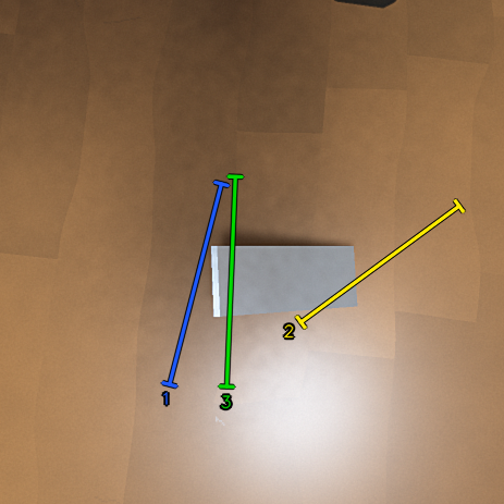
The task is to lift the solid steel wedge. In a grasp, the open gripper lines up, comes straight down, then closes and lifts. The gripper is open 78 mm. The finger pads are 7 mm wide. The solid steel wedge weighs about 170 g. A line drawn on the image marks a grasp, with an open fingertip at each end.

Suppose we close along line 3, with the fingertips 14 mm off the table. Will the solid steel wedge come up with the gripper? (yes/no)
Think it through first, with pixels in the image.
Open fingertips: [226, 386] and [235, 176]
Way in: clear.
The fingers overlap it by 16 mm from their tips.
Width at the pads: 24 mm
Once gripped, the pads press on it head-on.
Weight: about 170 g
Center of mass: [270, 279], 15 mm horizontally from the middle of where it's gripped
The pads can hold that.
Answer: yes
